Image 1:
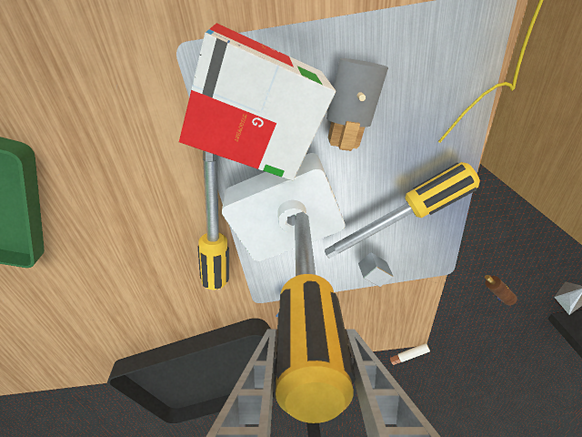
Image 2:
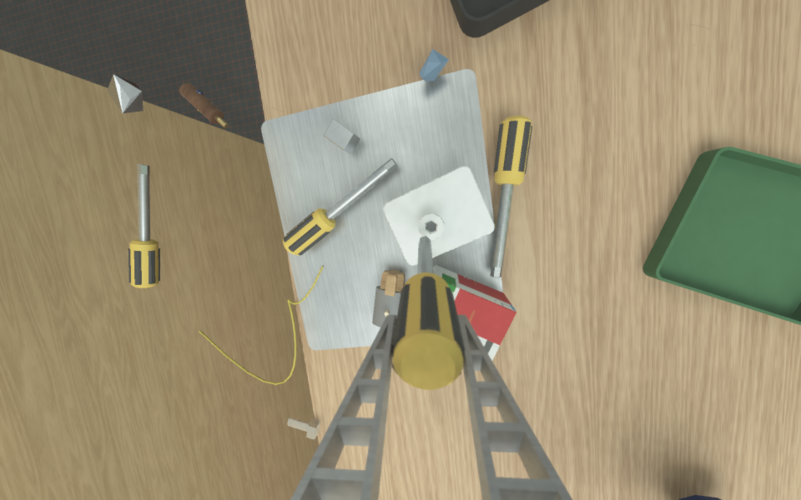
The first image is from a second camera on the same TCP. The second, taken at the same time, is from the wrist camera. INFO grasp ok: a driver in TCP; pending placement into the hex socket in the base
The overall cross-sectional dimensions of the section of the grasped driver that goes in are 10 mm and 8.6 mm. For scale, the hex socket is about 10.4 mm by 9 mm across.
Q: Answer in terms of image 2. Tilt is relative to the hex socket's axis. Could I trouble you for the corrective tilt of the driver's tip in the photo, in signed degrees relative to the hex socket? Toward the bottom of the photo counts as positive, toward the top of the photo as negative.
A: +11°

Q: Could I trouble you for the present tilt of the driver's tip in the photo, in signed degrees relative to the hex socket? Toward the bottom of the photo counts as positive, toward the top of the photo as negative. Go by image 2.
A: -11°

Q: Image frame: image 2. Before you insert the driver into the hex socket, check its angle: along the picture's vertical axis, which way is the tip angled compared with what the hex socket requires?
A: Up

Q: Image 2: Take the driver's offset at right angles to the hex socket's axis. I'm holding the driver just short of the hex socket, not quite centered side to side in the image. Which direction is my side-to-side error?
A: Leftward.

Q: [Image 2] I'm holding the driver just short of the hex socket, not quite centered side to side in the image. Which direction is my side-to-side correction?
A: Rightward.

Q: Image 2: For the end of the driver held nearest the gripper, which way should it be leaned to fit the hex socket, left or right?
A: left

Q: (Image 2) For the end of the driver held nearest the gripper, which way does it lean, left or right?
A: right

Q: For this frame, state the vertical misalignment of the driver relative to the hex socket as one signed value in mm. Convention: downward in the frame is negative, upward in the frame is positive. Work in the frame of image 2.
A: -10.9 mm
